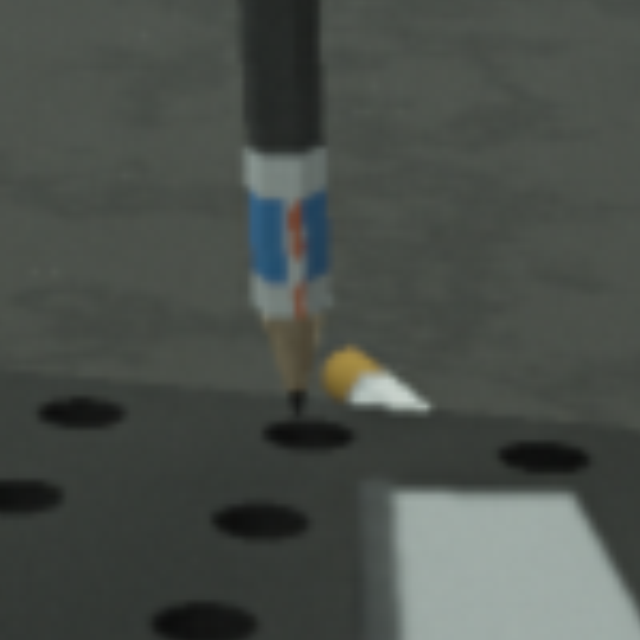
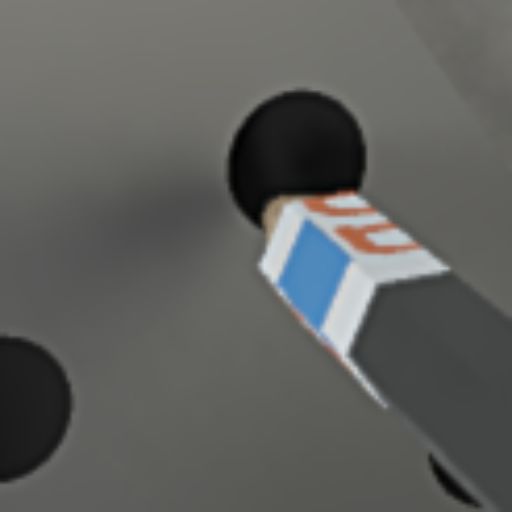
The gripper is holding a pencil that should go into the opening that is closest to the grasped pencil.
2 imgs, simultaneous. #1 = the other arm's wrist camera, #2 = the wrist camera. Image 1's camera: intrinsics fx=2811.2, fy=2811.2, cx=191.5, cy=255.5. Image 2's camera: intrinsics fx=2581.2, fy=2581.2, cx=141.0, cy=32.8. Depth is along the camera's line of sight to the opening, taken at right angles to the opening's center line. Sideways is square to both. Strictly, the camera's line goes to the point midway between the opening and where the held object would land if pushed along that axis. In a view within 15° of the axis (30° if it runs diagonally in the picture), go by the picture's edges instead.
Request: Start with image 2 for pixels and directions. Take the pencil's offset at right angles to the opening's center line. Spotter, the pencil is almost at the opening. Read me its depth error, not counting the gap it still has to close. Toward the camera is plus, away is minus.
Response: +2.0 mm
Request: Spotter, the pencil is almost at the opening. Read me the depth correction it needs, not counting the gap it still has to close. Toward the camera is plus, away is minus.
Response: -2.0 mm
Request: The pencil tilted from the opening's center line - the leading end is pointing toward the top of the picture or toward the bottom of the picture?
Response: up
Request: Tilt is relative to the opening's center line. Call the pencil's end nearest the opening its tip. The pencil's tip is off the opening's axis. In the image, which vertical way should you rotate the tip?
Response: Down
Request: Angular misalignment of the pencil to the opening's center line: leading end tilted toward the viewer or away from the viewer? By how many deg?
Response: away, 5 deg
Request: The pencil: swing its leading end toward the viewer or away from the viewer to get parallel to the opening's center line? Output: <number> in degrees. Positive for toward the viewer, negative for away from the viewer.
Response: 5
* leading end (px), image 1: (298, 414)
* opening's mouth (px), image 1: (308, 435)
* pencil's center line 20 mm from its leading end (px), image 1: (290, 247)
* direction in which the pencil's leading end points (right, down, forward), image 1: [0.06, 0.93, 0.36]
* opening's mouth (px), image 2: (297, 163)
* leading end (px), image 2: (270, 204)
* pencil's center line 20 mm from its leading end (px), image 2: (357, 283)
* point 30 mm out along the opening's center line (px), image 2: (486, 272)
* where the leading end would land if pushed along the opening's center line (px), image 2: (250, 192)
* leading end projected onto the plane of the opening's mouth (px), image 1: (297, 446)
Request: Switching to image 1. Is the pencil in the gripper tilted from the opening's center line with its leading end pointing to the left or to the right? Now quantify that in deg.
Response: right, 4 deg
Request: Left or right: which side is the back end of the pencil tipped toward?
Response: Left
